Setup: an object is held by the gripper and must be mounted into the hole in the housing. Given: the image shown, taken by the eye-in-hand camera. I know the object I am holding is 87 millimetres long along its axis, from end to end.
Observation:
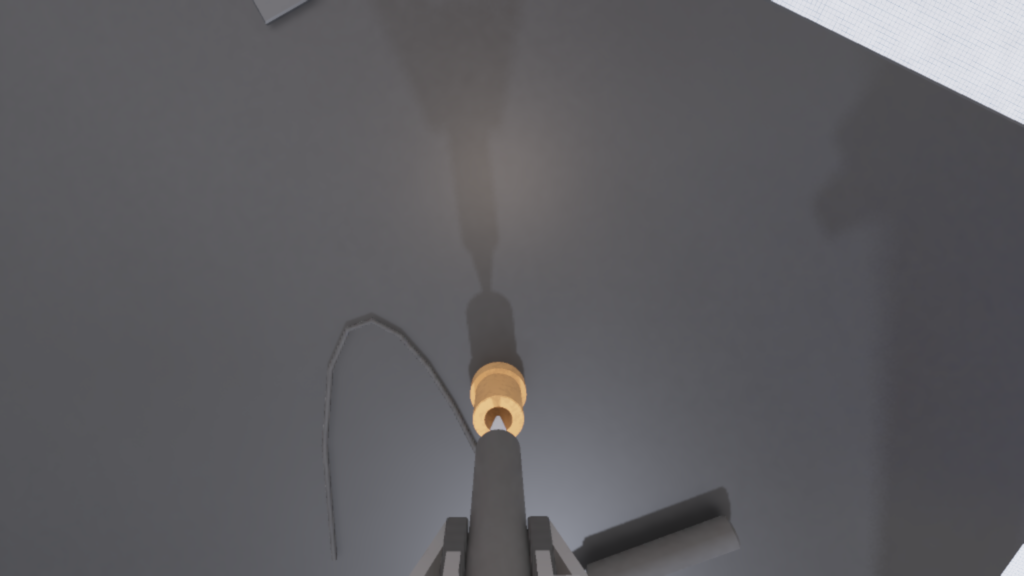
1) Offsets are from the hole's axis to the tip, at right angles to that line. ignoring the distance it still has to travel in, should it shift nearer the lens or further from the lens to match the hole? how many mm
further from the lens, 1.8 mm
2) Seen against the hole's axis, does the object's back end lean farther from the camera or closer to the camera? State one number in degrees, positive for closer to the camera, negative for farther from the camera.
0
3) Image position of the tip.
(498, 418)
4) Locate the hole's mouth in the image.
(498, 419)
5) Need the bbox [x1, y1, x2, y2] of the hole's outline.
[484, 406, 512, 432]
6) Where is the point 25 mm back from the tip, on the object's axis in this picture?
(498, 454)
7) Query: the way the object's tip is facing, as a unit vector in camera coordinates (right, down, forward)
[-0.02, -0.21, 0.98]
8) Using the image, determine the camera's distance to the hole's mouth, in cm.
19.3 cm
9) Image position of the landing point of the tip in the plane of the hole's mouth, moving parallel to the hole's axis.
(498, 415)
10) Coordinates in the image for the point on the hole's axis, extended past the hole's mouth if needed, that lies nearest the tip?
(498, 423)
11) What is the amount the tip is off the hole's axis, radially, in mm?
1.8
